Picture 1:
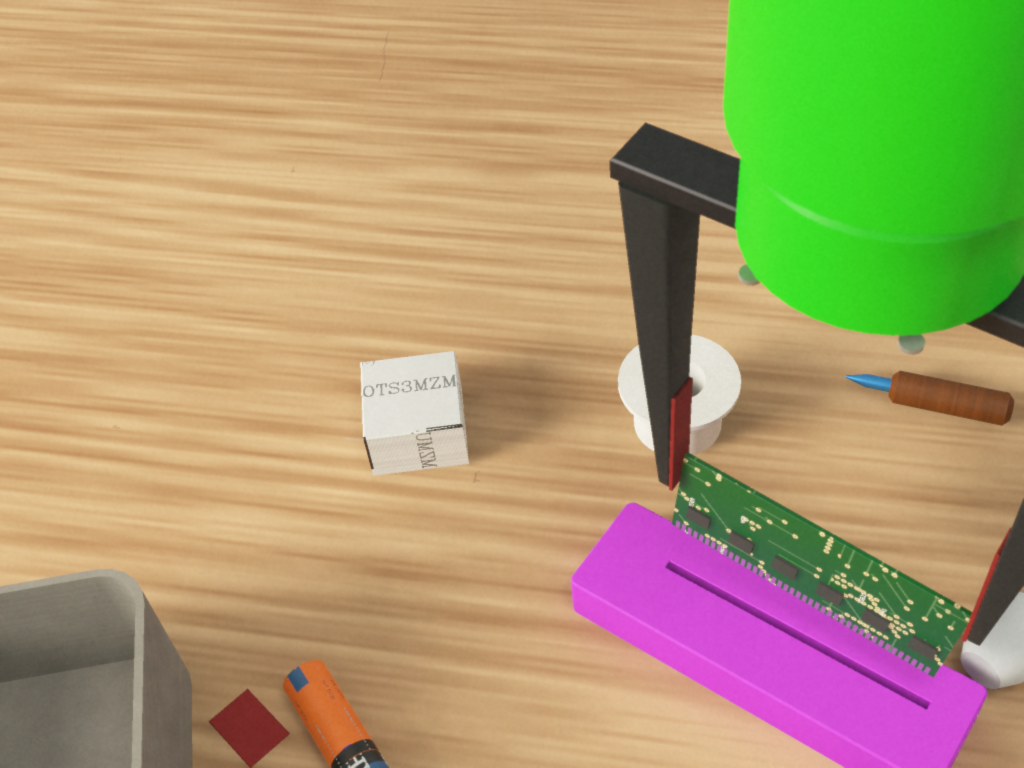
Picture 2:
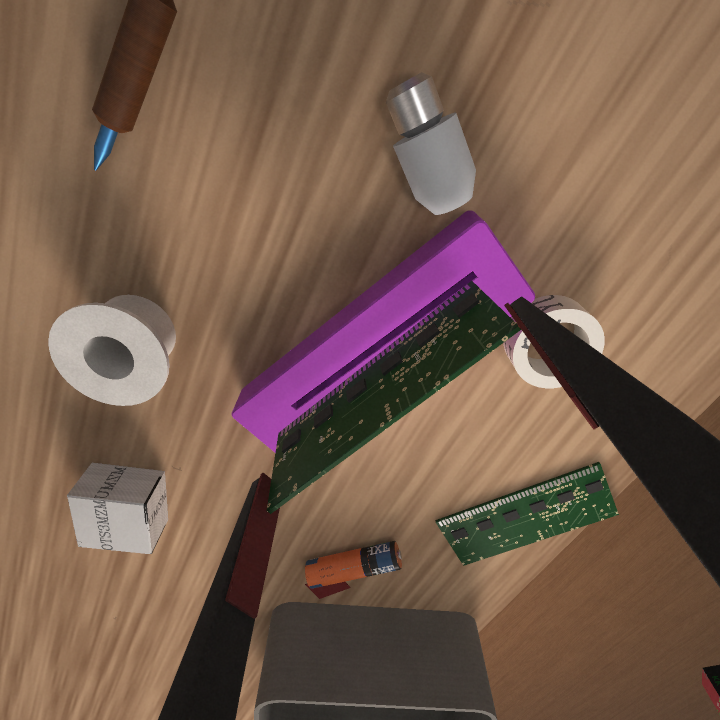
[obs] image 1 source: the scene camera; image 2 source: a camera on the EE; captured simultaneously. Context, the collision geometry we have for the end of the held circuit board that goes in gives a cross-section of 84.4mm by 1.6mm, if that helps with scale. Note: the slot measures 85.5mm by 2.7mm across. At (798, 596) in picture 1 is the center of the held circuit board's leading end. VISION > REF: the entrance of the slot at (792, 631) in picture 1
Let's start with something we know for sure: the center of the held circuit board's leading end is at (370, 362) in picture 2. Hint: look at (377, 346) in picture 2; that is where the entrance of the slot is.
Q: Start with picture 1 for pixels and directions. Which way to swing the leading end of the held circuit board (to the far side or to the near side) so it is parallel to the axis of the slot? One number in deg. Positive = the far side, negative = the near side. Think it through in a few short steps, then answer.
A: If it were straight, the held circuit board would be seen about 31° from end-on
It's seen about 29° from end-on
Its back end leans 31 - 29 = 2° to the near side, so its leading end points to the far side
So: -2
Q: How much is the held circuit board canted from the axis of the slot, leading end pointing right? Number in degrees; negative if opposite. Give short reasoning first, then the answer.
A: Leading end at (798, 596)
30 mm back along its center line: (817, 546)
If it were straight, that would be at (809, 540)
The difference has a component of 9.7 px right
At about 3.82 px/mm, that's 9.7 / 3.82 = 2.5 mm
Its back end leans asin(2.5 / 30) = 5° that way, so its leading end points left
So: -5
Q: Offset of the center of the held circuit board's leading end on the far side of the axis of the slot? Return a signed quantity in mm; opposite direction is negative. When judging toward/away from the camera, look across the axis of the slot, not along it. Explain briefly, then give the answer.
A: Picture 1: leading end at (798, 596), slot at (792, 631)
Picture 2: leading end at (370, 362), slot at (377, 346)
Let g be the gap along the axis, d the offset away from picture 1's camera, and s the offset to the right in picture 1
s ≈ -0.1 mm
In picture 1 it looks 10.2 mm out along the axis: 0.49 g + 0.87 d = 10.2
In picture 2 it looks 5.4 mm out along the axis: 0.46 g - 0.51 d - 0.73 s = 5.4
Solving: g = 15.1 mm, d = 3.2 mm
So: 3.2
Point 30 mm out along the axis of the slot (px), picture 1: (802, 579)
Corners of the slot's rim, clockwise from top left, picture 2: (293, 404), (470, 273), (474, 278), (297, 408)
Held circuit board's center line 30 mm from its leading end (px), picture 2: (380, 410)
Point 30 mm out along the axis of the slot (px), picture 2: (379, 390)
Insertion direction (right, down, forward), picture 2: [0.00, -0.49, 0.87]
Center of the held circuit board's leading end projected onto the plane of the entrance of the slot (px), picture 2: (369, 342)
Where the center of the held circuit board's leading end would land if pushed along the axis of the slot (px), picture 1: (794, 622)
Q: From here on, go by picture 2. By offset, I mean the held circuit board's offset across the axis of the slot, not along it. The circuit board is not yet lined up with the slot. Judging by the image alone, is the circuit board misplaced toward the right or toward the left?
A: Toward the left
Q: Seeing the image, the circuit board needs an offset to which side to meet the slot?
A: The right
